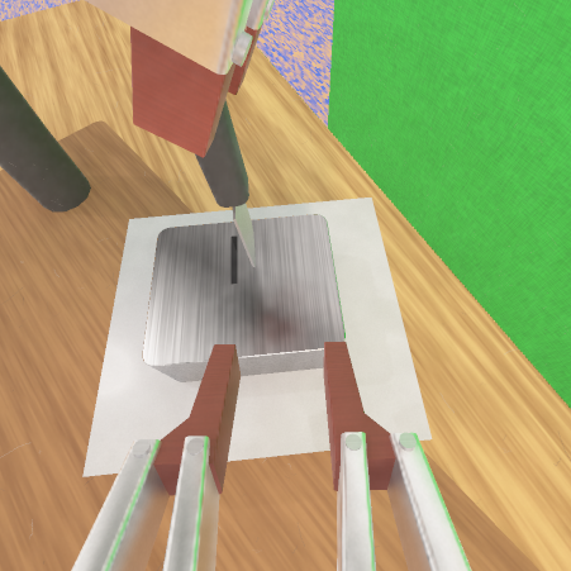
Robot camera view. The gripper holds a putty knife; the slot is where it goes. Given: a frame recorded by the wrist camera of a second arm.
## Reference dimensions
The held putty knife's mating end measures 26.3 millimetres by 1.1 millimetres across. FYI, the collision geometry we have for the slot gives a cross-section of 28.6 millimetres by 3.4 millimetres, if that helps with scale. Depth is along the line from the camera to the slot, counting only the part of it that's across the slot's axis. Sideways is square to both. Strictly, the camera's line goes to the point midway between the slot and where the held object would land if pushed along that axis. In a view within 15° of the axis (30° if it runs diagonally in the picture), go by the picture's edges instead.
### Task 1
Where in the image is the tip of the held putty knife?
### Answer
[254, 249]
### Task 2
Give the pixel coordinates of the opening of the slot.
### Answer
[234, 259]
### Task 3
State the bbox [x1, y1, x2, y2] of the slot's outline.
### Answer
[230, 235, 237, 284]
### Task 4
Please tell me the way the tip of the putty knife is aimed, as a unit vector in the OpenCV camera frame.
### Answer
[0.05, 0.44, 0.90]
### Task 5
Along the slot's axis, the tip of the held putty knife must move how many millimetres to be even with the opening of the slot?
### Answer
1 mm
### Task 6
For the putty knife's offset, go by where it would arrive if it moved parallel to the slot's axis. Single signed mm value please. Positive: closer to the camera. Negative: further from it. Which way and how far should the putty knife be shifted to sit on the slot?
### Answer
1
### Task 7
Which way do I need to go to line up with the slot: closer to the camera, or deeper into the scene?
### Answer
Closer to the camera.
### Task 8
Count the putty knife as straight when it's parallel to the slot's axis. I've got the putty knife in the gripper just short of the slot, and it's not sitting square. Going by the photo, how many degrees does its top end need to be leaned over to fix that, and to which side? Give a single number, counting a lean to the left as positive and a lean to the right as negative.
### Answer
-2.4°
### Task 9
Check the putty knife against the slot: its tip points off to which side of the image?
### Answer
Right
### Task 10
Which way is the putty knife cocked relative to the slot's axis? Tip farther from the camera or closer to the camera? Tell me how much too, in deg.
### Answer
Farther, 2.2°
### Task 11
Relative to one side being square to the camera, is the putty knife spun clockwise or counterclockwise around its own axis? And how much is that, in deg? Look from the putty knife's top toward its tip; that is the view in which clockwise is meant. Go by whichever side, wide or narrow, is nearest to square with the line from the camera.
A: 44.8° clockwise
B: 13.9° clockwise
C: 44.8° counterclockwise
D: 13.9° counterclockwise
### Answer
B
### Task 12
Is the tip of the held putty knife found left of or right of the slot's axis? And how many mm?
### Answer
Right, 11 mm
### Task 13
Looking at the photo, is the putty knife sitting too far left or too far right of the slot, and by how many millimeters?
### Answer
Too far right, 11 mm
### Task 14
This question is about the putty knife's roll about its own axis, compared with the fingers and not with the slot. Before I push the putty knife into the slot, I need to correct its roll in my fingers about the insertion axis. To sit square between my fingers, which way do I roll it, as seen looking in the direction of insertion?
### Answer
Clockwise
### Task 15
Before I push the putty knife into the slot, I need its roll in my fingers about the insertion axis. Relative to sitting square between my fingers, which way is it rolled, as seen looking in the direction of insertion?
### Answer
Counterclockwise
